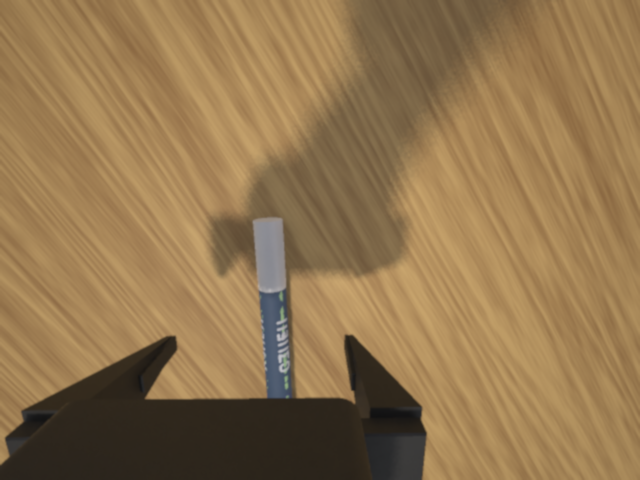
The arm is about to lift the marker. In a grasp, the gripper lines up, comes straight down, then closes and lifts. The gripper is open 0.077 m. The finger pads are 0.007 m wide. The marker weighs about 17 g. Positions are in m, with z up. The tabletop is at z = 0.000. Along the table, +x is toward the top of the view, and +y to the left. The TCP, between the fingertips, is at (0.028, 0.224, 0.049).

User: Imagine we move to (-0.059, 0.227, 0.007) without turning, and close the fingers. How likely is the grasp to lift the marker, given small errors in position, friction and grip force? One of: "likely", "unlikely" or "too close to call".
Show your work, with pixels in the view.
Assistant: Open fingertips: (215, 425) and (331, 423)
Their height above the table: 0.007 m
Way in: clear.
The fingers overlap it by 0.009 m from their tips.
Width at the pads: 0.015 m
Once gripped, the pads press on it head-on.
Weight: about 17 g
Center of mass: (275, 332), 0.068 m horizontally from the middle of where it's gripped
The pads can hold that.
Answer: likely

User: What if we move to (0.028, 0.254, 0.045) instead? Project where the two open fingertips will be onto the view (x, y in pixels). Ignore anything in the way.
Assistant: (117, 338) and (280, 337)

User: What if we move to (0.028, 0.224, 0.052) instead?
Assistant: (174, 345) and (344, 344)

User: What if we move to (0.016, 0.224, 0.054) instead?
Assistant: (174, 372) and (344, 370)

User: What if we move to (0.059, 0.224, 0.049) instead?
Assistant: (169, 277) and (345, 277)
